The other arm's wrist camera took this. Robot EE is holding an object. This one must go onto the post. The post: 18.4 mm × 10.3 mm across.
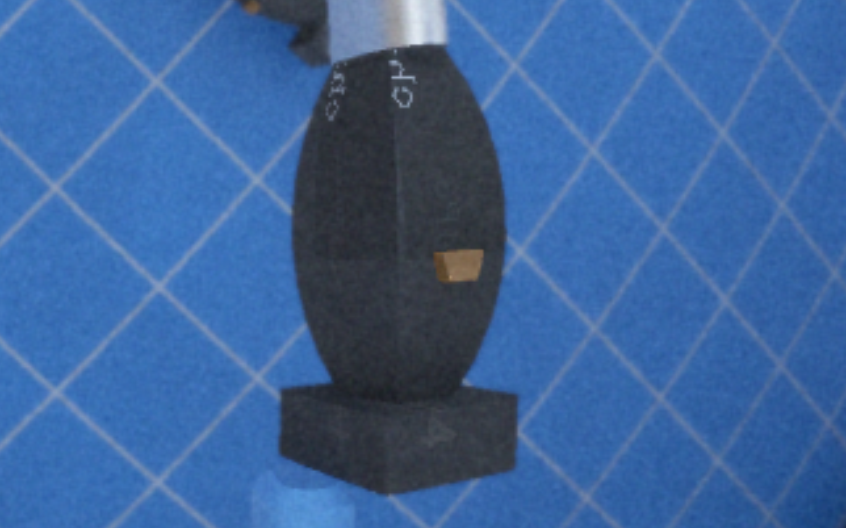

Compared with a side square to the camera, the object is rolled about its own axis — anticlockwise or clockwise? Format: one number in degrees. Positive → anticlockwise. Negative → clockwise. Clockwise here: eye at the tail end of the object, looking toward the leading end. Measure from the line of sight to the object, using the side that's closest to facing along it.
32
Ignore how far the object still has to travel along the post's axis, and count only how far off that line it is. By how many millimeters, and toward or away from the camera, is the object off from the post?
3.8 mm away from the camera.
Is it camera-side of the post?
No.
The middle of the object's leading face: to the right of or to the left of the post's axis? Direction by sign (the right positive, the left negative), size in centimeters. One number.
1.04
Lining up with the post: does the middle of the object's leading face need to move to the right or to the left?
Left
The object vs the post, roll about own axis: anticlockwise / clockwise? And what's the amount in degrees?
Anticlockwise, 15°
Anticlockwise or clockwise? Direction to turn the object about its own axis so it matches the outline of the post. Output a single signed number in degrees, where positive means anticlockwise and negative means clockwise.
-15
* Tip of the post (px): (303, 475)
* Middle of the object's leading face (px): (392, 464)
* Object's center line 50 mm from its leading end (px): (387, 50)
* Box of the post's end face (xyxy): [270, 462, 336, 489]
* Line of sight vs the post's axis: 77°
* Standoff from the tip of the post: 0.01 cm
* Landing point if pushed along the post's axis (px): (392, 465)
